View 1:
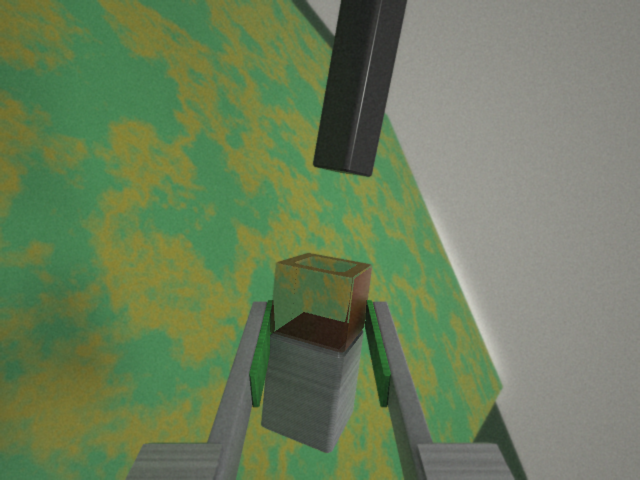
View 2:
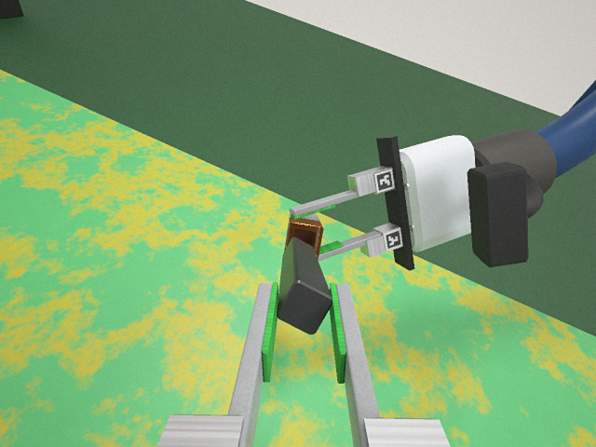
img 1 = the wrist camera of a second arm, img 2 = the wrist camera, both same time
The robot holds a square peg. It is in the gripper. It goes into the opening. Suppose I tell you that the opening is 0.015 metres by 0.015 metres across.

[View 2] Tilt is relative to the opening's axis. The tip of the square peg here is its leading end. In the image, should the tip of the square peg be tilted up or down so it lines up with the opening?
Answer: up
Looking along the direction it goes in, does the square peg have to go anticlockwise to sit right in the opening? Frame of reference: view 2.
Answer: Yes
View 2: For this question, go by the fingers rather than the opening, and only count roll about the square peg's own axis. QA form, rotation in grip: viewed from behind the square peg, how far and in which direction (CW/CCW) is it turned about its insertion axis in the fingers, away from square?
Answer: 28° CW
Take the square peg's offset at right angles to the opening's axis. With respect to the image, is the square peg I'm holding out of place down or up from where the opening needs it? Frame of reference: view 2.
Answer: up
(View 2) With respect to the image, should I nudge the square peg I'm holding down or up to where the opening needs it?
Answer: down
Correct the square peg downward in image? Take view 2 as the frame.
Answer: Yes
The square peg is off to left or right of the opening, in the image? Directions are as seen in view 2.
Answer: Left
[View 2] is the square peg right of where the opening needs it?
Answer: no
